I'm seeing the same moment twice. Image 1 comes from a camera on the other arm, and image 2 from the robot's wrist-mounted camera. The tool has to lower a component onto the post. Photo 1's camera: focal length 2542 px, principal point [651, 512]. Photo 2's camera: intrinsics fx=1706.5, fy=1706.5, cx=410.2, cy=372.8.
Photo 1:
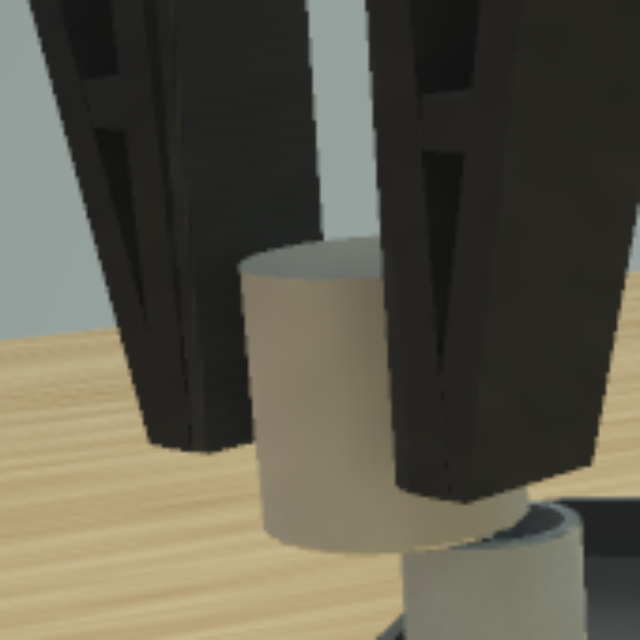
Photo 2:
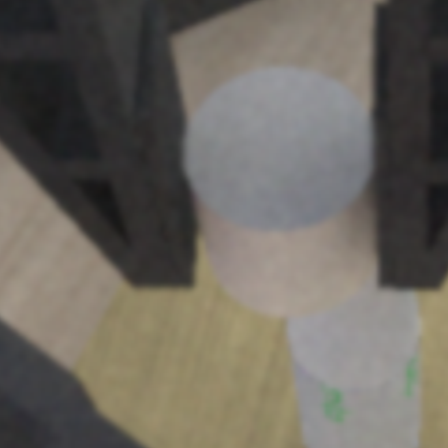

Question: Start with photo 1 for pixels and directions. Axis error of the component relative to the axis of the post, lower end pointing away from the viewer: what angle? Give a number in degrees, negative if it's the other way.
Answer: 0
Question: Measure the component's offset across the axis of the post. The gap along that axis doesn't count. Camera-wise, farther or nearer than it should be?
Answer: Farther
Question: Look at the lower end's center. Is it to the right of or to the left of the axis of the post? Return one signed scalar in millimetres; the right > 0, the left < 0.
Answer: -7
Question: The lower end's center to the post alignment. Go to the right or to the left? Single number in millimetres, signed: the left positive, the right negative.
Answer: -7
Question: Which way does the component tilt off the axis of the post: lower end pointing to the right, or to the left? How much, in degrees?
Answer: 1 degree right
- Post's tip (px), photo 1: [490, 521]
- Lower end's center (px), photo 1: [396, 519]
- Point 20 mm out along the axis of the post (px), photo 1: [475, 244]
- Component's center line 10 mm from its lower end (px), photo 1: [386, 383]
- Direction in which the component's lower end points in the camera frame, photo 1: [0.05, 0.97, 0.26]
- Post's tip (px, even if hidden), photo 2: [345, 210]
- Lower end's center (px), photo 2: [294, 240]
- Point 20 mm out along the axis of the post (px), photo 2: [337, 109]
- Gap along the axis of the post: 0 mm
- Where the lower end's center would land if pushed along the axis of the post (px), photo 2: [294, 241]
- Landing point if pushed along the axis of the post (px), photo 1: [397, 522]
